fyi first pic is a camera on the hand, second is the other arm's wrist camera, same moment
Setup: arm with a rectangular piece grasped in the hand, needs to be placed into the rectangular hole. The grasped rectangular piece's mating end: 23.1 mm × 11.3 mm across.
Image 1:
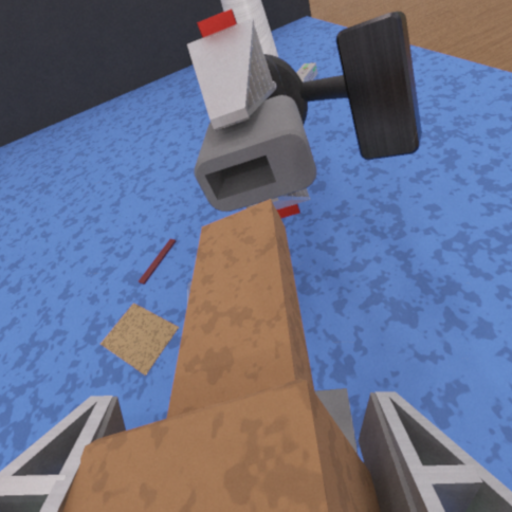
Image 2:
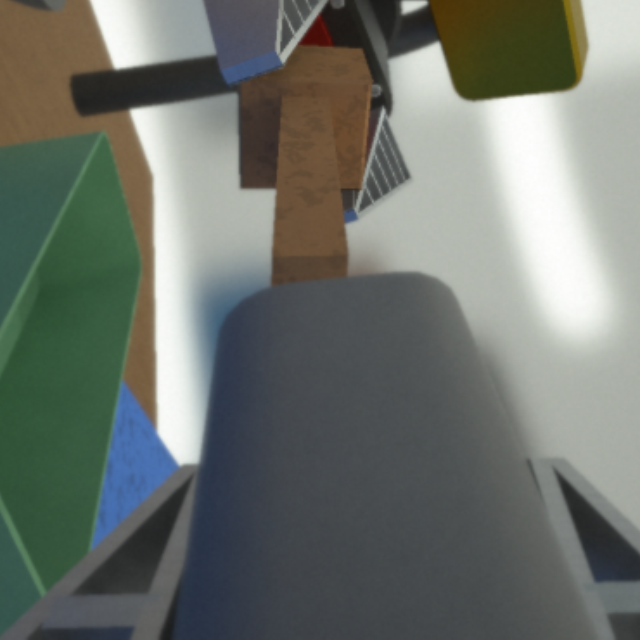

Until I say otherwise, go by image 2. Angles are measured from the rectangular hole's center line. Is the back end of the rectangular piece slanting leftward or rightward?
It slants rightward.

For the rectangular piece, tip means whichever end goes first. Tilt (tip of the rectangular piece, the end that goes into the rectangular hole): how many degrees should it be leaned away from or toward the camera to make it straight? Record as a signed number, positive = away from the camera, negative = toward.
-2°

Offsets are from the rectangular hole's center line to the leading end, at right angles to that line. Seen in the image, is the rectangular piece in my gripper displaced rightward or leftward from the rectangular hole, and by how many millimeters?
Leftward, 4 mm

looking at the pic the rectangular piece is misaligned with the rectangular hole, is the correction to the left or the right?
to the right
